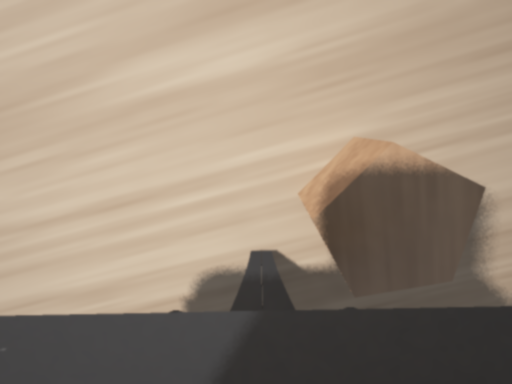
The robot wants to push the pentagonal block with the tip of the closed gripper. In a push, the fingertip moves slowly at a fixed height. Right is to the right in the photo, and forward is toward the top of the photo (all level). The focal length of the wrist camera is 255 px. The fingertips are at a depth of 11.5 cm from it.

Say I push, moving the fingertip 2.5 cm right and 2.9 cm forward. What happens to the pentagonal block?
It slides, and turns clockwise by about 25° (seen from above).

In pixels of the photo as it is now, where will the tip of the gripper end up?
(320, 195)
